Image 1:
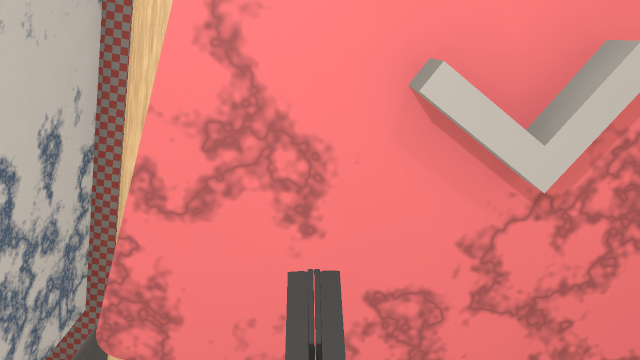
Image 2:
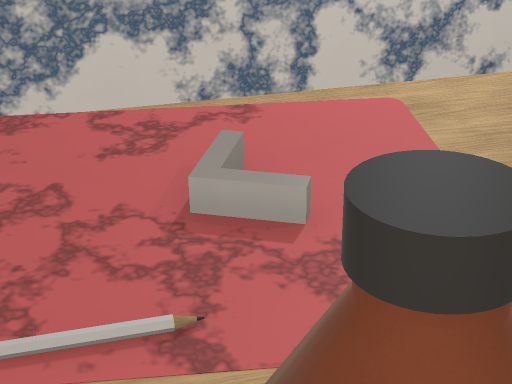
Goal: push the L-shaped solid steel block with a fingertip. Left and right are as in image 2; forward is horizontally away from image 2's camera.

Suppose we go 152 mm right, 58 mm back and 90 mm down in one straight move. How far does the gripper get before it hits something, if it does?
All the way
